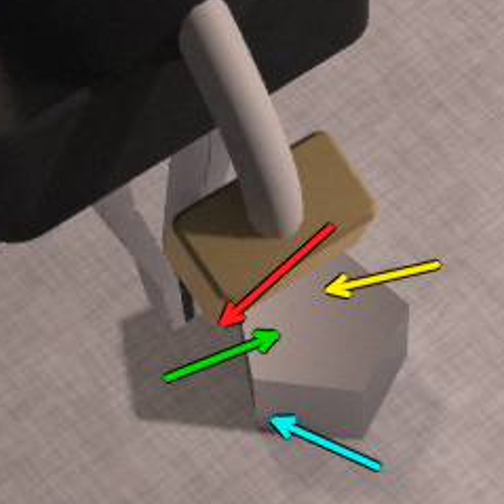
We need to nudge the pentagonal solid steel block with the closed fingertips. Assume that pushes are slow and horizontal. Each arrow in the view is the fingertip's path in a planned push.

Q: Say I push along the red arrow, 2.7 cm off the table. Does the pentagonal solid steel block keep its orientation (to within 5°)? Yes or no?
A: No
